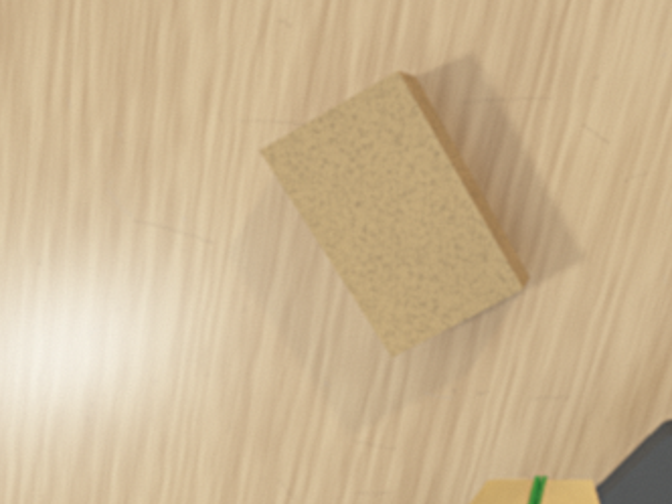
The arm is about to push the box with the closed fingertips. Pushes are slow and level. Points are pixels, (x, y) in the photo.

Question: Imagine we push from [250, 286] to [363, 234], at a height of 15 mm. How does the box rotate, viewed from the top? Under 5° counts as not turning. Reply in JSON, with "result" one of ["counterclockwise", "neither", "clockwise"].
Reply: {"result": "neither"}

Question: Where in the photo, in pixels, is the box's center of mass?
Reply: [403, 218]

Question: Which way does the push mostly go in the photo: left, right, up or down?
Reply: right
